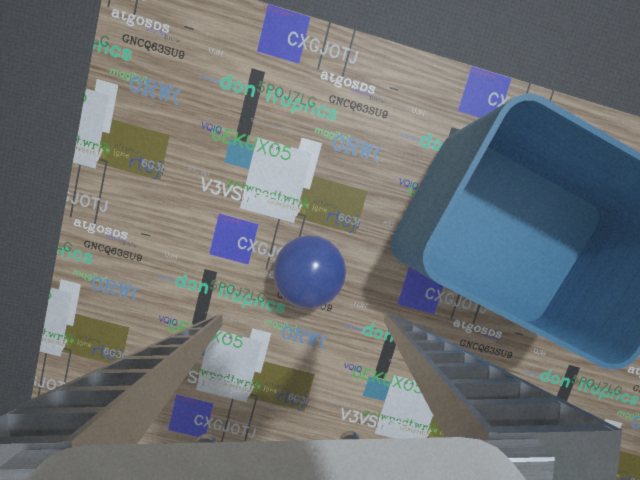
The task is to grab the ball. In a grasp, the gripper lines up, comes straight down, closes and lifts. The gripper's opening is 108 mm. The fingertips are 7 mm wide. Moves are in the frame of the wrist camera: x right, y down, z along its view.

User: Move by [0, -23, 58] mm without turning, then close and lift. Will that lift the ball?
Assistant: No.
